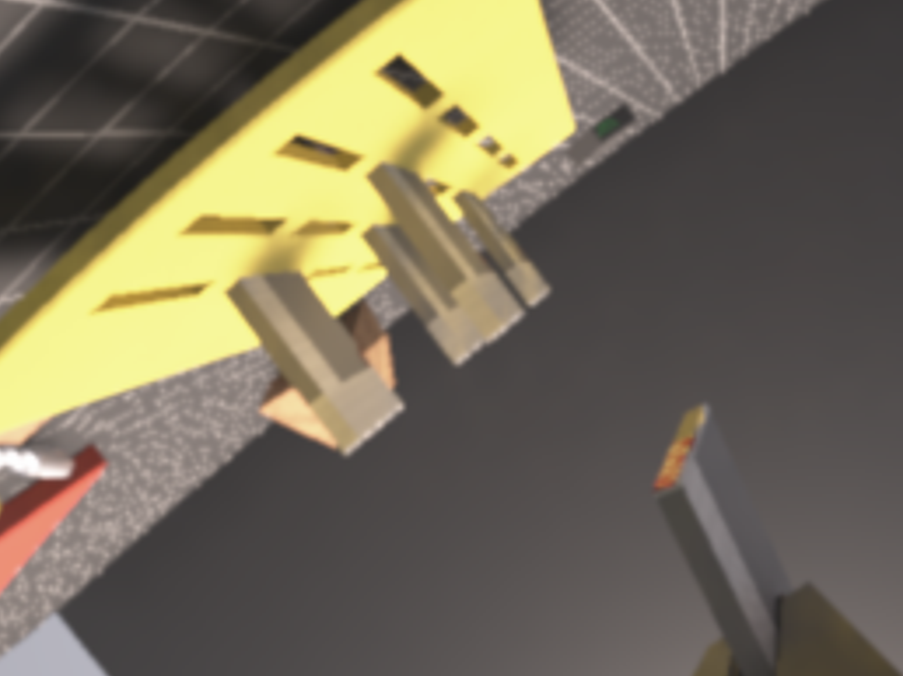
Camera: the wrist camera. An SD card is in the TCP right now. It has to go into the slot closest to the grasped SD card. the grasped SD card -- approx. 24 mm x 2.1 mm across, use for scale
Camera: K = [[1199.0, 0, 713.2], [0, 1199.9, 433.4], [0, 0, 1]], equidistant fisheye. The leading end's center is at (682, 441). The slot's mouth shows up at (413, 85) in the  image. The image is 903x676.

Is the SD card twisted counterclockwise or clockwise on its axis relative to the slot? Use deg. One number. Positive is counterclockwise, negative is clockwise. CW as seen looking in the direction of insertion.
10
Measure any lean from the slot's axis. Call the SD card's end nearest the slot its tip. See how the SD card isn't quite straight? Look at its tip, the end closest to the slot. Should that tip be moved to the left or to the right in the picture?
Left
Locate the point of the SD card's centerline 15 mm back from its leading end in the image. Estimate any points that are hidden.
(762, 608)
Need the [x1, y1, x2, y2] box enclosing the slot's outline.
[370, 50, 447, 111]
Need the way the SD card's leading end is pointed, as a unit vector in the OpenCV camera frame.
[-0.42, -0.89, -0.18]
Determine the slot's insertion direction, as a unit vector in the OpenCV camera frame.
[-0.59, -0.79, -0.18]
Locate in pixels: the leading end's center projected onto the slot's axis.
(682, 440)
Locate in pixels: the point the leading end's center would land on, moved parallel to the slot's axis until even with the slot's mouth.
(413, 85)
